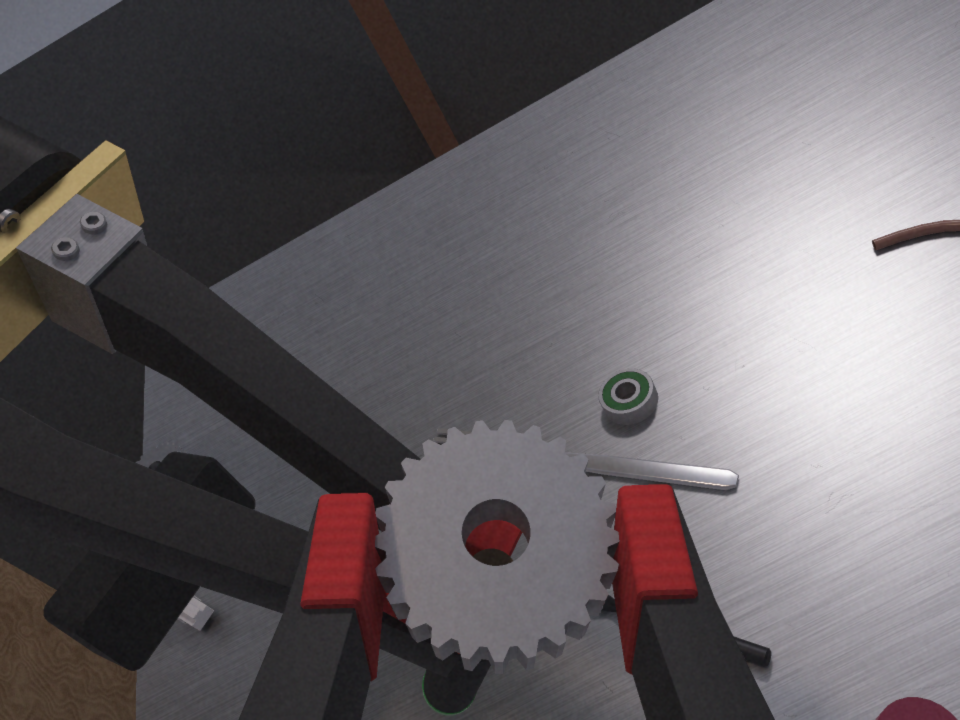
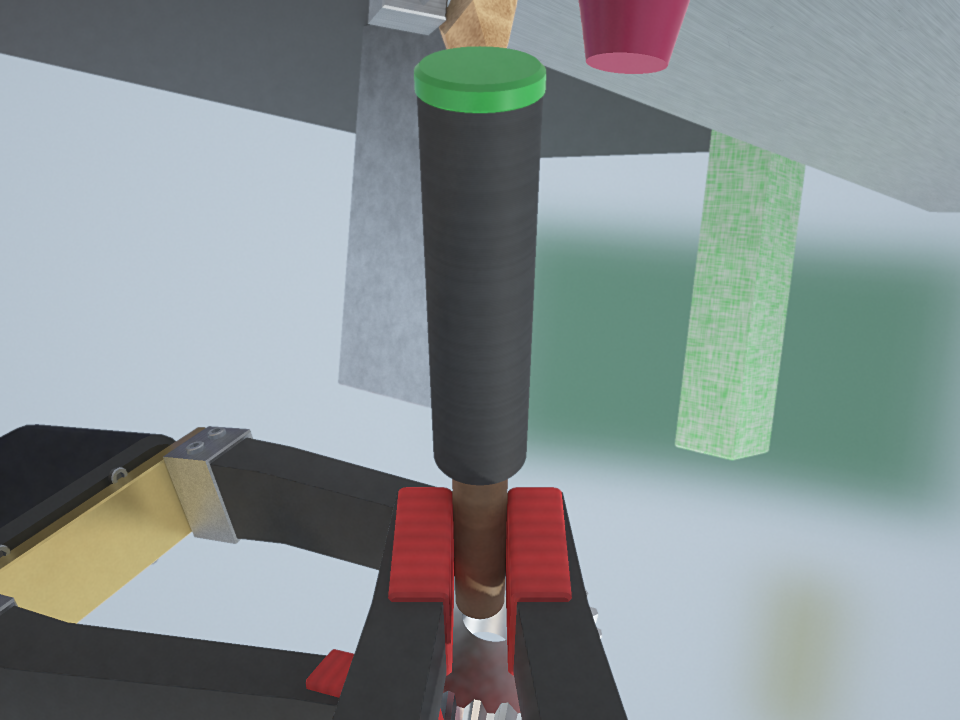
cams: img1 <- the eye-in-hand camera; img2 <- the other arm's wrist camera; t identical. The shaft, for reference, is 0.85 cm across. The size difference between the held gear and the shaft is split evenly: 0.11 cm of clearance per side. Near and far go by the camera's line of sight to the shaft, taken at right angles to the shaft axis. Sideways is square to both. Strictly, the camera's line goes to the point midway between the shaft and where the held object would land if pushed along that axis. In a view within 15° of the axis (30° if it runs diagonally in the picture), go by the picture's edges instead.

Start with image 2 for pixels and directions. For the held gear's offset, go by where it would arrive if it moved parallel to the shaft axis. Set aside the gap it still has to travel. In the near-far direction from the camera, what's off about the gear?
It's too near the camera.
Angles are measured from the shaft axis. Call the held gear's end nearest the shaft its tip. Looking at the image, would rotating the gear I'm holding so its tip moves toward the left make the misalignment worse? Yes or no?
No
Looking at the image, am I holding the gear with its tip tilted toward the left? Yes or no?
No
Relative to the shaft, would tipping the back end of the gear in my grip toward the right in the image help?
Yes
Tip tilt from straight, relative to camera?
6° away from the camera.
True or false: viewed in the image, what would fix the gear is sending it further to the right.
False
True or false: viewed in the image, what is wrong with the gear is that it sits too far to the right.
True
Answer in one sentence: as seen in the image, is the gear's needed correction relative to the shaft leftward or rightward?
Its needed correction is leftward.
